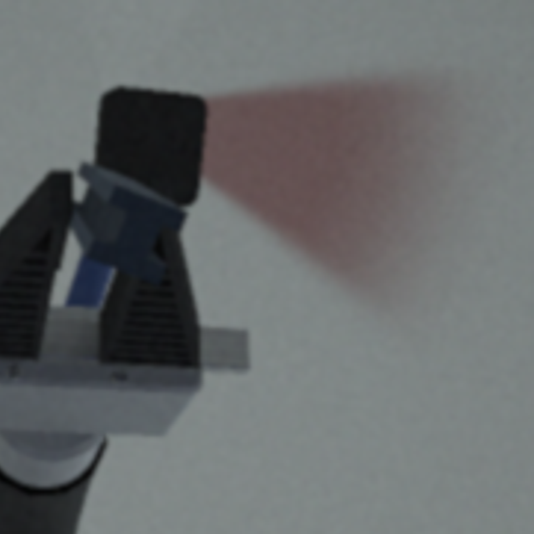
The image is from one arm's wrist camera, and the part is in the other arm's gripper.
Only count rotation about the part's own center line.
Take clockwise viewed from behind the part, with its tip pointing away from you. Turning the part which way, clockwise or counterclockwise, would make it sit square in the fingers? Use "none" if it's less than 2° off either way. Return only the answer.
clockwise

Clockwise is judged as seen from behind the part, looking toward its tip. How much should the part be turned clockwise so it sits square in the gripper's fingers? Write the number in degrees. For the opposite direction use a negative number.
16

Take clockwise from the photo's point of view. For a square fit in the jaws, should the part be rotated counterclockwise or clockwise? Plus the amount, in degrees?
counterclockwise, 16°

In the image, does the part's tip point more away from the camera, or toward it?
toward

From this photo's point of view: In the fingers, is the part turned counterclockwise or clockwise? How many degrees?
clockwise, 16°
